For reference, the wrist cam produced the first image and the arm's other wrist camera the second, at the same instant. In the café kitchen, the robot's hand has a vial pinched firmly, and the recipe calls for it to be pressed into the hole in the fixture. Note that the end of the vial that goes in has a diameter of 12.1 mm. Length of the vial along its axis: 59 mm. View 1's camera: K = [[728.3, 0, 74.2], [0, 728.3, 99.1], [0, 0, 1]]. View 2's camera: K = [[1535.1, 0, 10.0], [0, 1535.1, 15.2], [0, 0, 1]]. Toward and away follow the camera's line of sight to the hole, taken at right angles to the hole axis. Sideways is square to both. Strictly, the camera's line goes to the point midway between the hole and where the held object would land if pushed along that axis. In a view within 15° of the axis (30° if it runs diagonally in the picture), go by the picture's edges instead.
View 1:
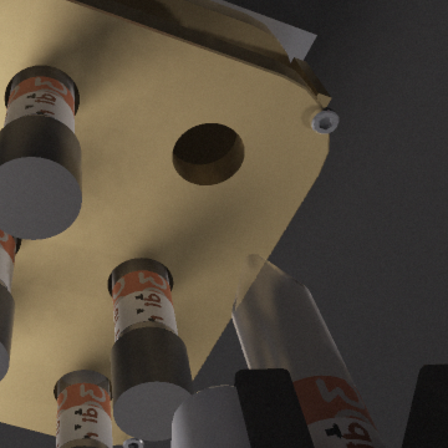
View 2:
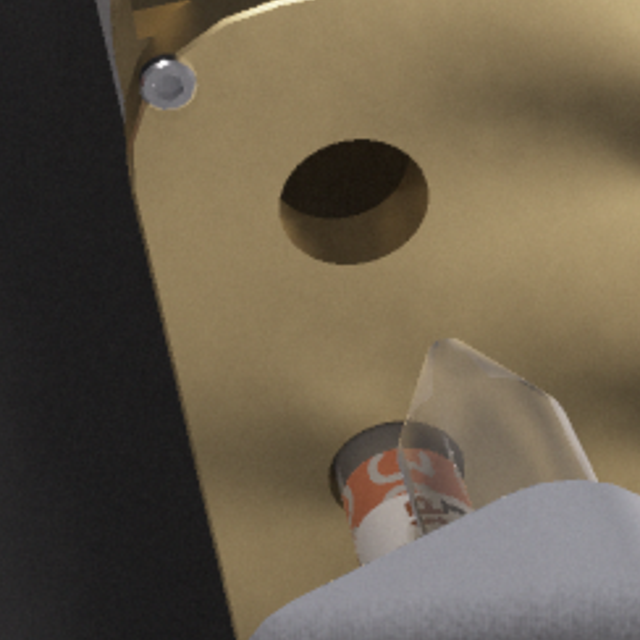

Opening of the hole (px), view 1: (208, 154)
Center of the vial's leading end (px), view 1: (253, 261)
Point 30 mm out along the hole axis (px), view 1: (239, 252)
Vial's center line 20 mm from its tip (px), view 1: (291, 355)
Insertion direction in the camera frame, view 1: [0.00, -0.44, 0.90]
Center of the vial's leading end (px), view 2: (447, 354)
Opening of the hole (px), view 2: (353, 203)
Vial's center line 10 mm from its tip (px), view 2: (480, 439)
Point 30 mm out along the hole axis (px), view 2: (430, 419)
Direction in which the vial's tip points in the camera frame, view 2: [0.02, -0.40, 0.92]
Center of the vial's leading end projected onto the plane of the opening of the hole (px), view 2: (371, 163)
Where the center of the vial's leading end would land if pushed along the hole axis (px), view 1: (222, 170)
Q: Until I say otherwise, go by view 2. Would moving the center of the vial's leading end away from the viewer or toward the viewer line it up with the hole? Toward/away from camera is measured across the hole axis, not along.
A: Away
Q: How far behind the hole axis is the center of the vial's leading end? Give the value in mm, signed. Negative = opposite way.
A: -3.6
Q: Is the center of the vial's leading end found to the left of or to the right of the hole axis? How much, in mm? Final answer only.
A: 2.9 mm right
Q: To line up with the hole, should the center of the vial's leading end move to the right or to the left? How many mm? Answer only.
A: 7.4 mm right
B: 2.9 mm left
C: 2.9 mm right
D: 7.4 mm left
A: B
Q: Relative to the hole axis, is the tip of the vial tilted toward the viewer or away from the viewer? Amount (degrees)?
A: 3° away
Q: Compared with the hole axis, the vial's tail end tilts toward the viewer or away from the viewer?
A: Toward
